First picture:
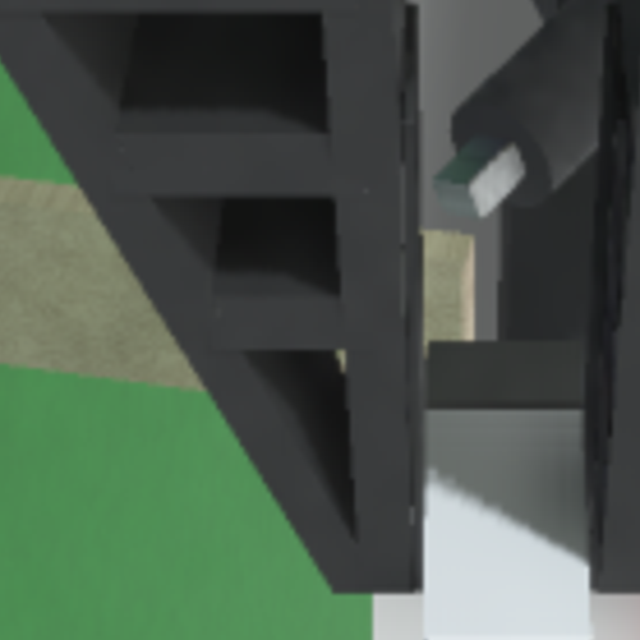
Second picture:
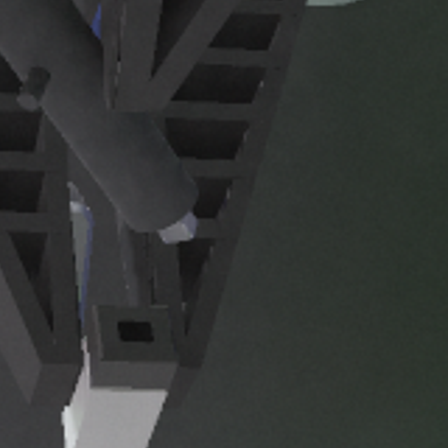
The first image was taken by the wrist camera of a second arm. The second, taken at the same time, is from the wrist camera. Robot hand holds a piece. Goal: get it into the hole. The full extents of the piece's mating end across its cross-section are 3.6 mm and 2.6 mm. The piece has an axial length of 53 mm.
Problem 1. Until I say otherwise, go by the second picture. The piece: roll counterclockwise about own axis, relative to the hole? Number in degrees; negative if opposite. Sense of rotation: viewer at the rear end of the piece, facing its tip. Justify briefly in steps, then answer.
Across its tip, its midline runs from [167, 235] to [196, 230]
Matched to the hole, that would run from [166, 239] to [196, 225]
So it's rolled about 23° clockwise
Final answer: -23
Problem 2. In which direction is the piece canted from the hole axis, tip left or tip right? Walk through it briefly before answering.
Tip at [181, 232]
30 mm back along its center line: [38, 29]
If it were straight, that would be at [258, 5]
The difference has a component of 204.5 px left
At about 10.84 px/mm, that's 204.5 / 10.84 = 18.9 mm
Its rear end leans asin(18.9 / 30) = 39° that way, so its tip points right
Final answer: right
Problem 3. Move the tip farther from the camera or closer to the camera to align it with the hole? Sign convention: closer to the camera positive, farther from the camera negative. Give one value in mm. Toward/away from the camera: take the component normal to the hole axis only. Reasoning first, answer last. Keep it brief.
Tip at [181, 232], hole at [135, 331]
Gap along the axis ≈ 13.2 mm
Pushed straight in, it lands at [155, 308]
Its miss has a component of 27.9 px farther from the camera
Scale that way ≈ 6.5 px/mm
Offset = 27.9 / 6.5 = 4.3 mm
Final answer: 4.3
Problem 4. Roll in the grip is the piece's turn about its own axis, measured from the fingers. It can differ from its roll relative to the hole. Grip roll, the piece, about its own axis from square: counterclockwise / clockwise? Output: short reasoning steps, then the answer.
Across its tip, its midline runs from [167, 235] to [196, 230]
Square in the fingers, that would run from [166, 239] to [196, 225]
So it's rolled about 23° clockwise
Final answer: clockwise
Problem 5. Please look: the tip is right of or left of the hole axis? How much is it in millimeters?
right, 1.4 mm
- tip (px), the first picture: [456, 199]
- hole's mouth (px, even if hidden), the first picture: [502, 388]
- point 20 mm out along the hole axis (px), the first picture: [499, 176]
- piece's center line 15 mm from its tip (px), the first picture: [597, 58]
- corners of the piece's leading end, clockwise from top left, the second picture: [170, 225], [199, 221], [193, 239], [164, 244]
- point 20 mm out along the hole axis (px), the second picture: [174, 212]
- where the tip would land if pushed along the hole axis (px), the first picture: [455, 344]
